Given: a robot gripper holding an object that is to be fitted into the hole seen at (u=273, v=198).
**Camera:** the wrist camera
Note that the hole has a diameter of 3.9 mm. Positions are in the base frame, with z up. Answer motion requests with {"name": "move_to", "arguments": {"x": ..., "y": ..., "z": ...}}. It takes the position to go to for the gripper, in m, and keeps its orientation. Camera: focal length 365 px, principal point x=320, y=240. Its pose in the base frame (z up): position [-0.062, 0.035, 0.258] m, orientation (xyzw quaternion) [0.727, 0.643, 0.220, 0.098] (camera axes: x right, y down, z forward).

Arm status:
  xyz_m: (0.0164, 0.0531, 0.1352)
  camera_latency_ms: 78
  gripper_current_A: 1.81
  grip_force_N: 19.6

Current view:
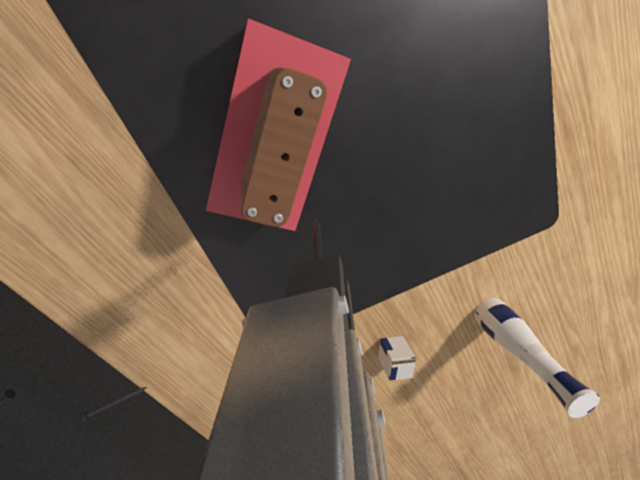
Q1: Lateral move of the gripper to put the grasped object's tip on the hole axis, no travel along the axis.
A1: {"name": "move_to", "arguments": {"x": 0.0042, "y": 0.0336, "z": 0.1352}}
